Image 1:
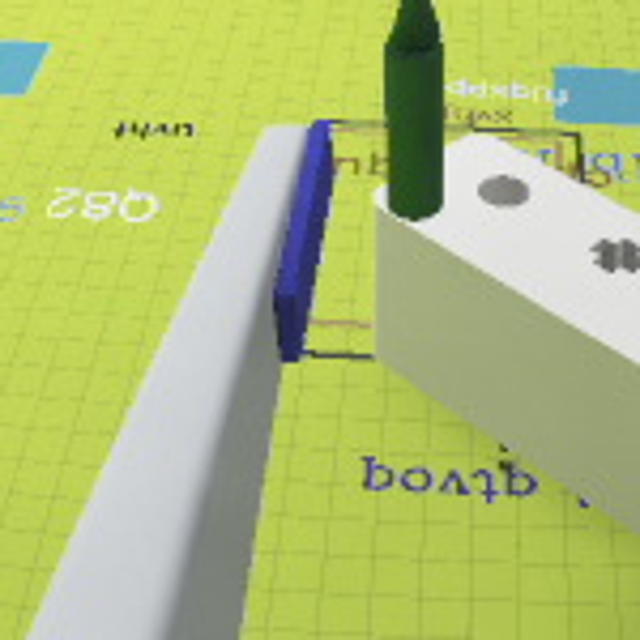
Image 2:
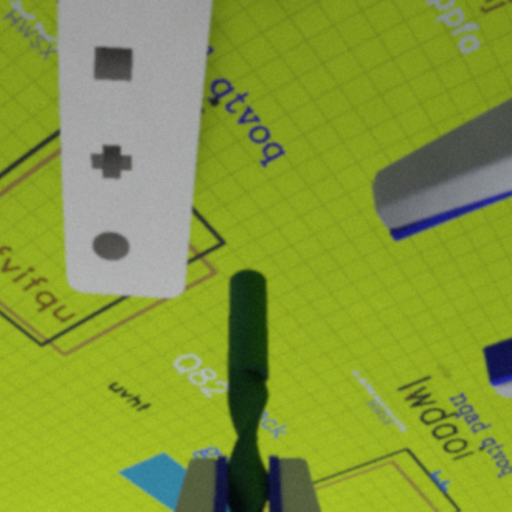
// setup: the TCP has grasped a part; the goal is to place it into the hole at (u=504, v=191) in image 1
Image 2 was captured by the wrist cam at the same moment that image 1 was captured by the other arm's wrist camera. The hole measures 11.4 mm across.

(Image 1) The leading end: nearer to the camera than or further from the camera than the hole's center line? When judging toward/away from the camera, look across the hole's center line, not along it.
nearer

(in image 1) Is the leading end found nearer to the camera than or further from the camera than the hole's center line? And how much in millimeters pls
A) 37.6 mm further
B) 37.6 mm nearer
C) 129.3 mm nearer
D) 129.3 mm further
B

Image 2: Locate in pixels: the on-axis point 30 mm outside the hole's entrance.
[98, 316]

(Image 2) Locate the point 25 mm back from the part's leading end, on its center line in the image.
[248, 349]

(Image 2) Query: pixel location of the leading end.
[248, 280]

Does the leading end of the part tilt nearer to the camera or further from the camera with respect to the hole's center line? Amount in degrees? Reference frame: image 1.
1 degree nearer

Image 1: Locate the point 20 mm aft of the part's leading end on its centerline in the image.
[414, 115]

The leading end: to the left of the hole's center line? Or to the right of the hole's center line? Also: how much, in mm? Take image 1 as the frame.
17.3 mm left

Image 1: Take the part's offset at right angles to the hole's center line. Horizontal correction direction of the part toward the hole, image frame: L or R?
R

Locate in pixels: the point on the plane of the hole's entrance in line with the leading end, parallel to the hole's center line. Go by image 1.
[412, 302]

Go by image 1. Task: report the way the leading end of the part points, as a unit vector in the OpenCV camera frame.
[-0.03, 0.84, 0.54]

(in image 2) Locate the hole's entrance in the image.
[111, 246]

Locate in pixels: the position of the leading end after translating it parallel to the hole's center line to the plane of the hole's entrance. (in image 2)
[248, 228]

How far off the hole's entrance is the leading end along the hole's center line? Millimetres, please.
22.9 mm

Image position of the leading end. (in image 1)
[415, 207]

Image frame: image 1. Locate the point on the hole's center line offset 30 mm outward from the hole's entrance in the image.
[513, 71]
